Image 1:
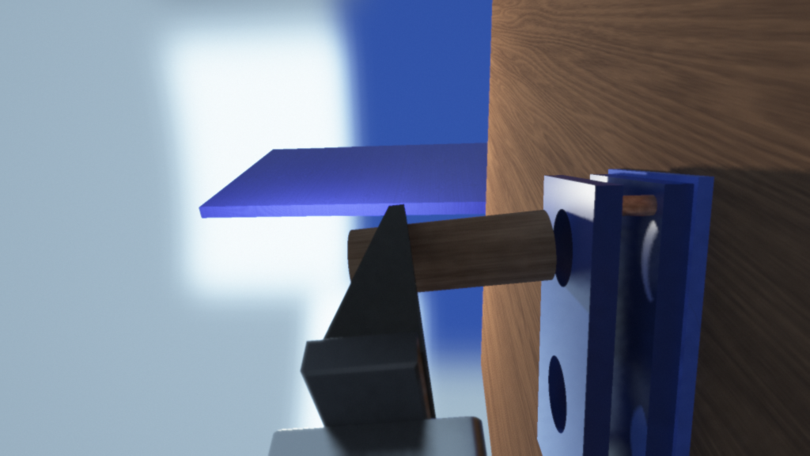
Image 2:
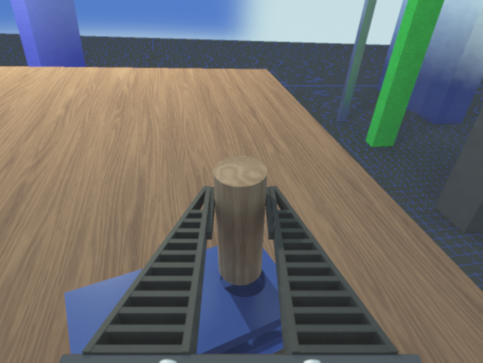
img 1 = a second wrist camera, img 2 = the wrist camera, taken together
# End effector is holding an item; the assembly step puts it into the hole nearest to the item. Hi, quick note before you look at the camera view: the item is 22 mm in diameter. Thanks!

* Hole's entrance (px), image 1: (561, 247)
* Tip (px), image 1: (546, 244)
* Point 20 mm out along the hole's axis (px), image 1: (494, 248)
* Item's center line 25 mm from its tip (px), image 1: (466, 252)
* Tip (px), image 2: (240, 267)
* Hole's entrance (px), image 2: (243, 278)
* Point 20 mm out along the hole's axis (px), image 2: (246, 249)
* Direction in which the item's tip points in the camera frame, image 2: [0.00, 0.80, 0.60]
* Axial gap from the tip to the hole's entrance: 4 mm
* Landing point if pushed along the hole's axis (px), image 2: (239, 272)
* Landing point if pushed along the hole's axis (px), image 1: (558, 244)
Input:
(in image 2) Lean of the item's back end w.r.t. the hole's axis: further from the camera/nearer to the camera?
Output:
Nearer
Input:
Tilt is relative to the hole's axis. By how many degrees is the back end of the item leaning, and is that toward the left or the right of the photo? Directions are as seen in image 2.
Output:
4°, toward the left.
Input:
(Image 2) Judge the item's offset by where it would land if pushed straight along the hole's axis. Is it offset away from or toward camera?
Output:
Away
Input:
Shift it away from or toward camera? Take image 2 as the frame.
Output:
Toward
